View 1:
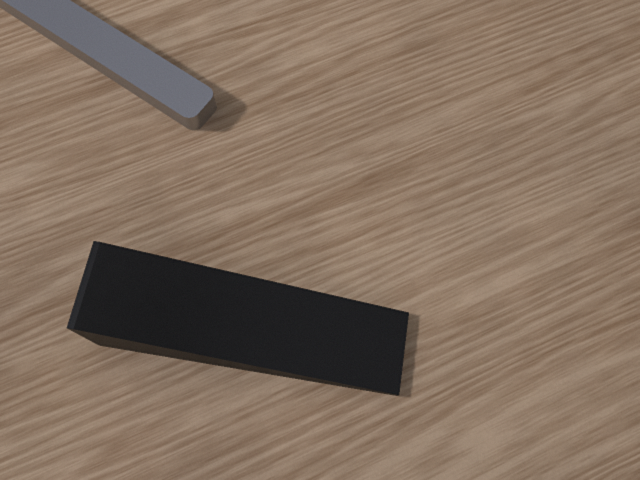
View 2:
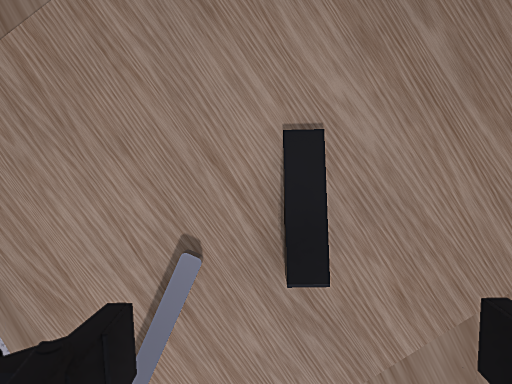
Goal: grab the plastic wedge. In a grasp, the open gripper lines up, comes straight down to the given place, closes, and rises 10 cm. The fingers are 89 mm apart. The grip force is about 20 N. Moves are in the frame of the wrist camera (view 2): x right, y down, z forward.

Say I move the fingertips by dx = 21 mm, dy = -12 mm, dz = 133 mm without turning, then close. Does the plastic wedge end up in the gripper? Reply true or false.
false

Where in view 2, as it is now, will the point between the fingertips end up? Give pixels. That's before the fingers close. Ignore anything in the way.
(313, 234)

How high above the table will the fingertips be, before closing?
27 mm
